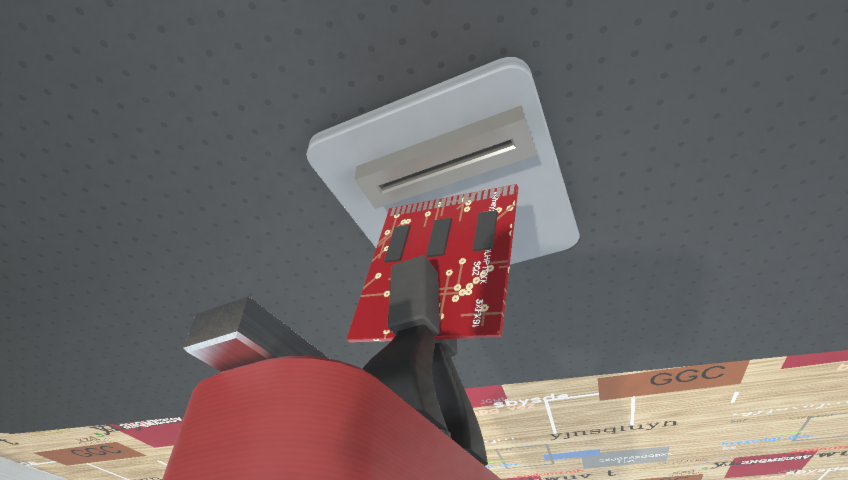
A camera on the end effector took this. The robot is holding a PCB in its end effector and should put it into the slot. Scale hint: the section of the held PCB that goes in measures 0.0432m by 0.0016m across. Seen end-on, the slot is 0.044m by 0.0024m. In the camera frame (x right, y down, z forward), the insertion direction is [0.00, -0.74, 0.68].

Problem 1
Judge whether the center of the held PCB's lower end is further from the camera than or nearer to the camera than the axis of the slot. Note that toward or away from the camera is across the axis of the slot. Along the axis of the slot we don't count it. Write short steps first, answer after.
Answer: Leading end at (449, 198), slot at (443, 167)
Gap along the axis ≈ 7.6 mm
Pushed straight in, it lands at (448, 182)
Its miss has a component of 14.5 px further from the camera
Scale that way ≈ 2.47 px/mm
Offset = 14.5 / 2.47 = 5.9 mm
So: Further
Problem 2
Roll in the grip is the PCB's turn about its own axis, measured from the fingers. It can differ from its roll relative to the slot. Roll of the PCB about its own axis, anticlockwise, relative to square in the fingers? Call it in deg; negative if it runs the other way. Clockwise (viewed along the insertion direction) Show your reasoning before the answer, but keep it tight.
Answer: Across its leading end, its midline runs from (391, 209) to (516, 185)
Square in the fingers, that would run from (391, 209) to (516, 185)
So it's rolled about 0°
So: 0
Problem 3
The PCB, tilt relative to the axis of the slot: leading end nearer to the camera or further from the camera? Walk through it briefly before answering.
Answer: Leading end at (449, 198)
20 mm back along its center line: (437, 249)
If it were straight, that would be at (452, 246)
The difference has a component of 3.7 px further from the camera
At about 2.36 px/mm, that's 3.7 / 2.36 = 1.6 mm
Its back end leans asin(1.6 / 20) = 5° that way, so its leading end points nearer to the camera
So: Nearer
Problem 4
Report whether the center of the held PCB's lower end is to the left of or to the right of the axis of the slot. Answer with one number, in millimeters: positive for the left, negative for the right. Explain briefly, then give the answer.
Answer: Leading end at (449, 198), slot at (443, 167)
Gap along the axis ≈ 7.6 mm
Pushed straight in, it lands at (448, 182)
Its miss has a component of 4.7 px to the right
Scale that way ≈ 3.19 px/mm
Offset = 4.7 / 3.19 = 1.5 mm
So: -1.5
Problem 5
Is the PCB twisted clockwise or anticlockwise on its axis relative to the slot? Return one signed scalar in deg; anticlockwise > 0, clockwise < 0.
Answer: 2
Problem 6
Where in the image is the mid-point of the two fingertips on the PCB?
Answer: (424, 280)
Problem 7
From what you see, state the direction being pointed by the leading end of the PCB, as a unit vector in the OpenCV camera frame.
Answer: [0.20, -0.78, 0.59]
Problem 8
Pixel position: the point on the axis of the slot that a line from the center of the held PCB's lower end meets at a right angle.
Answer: (444, 183)
